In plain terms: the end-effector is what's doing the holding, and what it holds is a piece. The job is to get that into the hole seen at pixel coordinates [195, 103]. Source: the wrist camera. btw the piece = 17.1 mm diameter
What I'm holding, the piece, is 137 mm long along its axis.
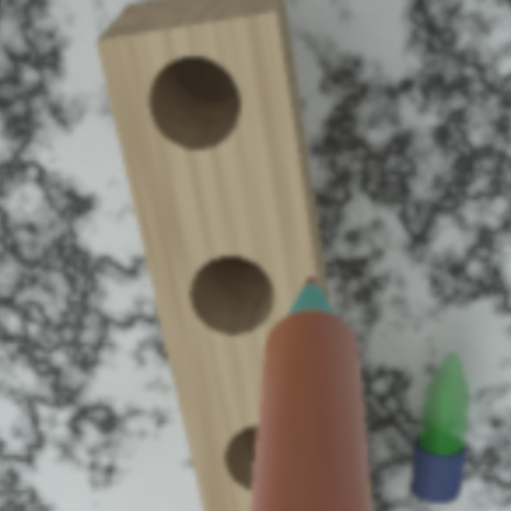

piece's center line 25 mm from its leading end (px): [311, 325]
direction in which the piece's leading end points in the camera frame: [0.00, -0.51, 0.86]
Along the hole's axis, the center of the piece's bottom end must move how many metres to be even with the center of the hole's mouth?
Can't tell exactly when looking along the axis: probably 0.0000 to 0.0200 m. A side view would help.
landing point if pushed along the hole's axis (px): [311, 276]
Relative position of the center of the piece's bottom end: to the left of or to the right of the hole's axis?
right
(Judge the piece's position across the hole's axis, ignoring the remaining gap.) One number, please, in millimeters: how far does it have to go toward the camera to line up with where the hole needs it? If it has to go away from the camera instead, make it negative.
+31.0 mm
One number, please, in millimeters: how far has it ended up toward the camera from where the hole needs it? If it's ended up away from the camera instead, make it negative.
-31.0 mm
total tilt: 0°
